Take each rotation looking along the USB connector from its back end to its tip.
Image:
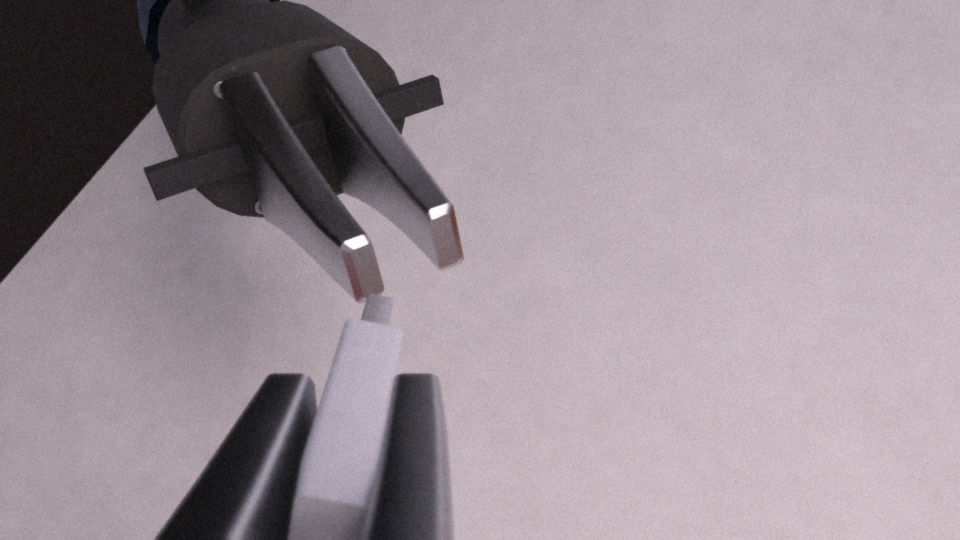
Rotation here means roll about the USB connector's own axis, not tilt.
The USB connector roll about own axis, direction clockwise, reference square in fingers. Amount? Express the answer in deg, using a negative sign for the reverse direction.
12
